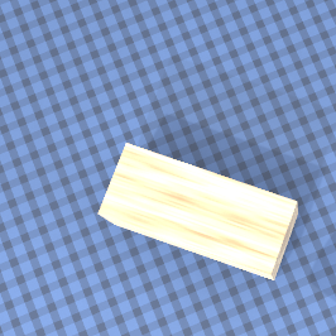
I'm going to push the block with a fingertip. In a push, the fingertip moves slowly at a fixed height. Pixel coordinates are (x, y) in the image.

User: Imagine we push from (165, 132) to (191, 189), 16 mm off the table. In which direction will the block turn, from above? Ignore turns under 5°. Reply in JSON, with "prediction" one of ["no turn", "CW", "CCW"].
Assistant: {"prediction": "CCW"}
